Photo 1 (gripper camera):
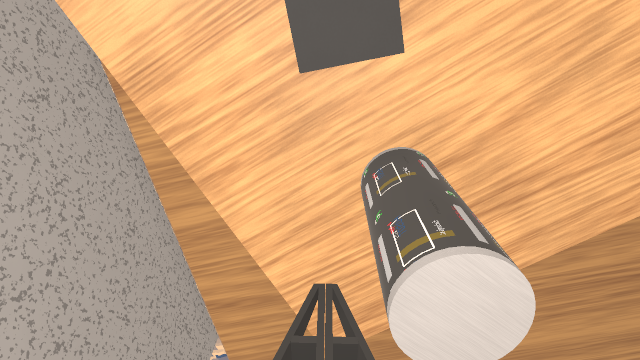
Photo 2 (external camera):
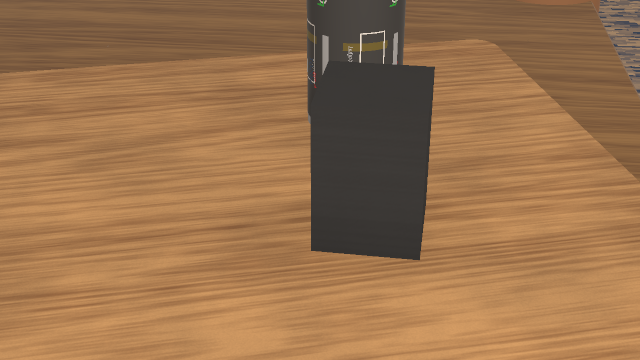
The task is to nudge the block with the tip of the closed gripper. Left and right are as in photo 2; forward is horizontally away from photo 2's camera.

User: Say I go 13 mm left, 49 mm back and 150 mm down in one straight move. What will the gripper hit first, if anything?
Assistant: The can
